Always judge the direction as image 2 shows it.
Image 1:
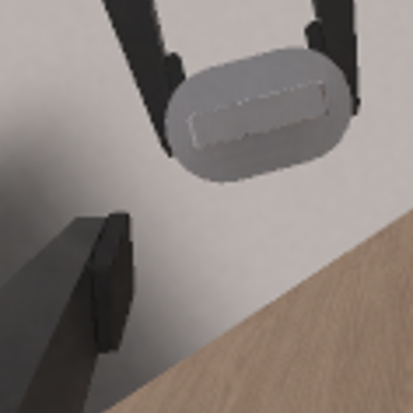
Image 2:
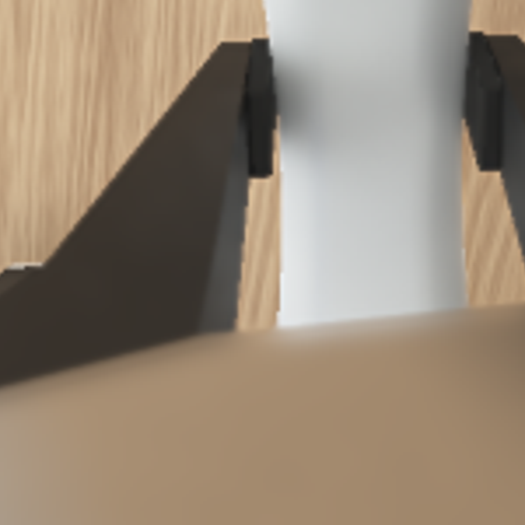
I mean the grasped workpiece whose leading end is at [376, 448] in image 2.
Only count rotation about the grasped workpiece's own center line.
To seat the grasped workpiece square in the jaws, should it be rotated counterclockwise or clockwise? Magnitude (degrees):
3 degrees counterclockwise

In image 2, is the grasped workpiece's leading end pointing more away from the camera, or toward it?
Away
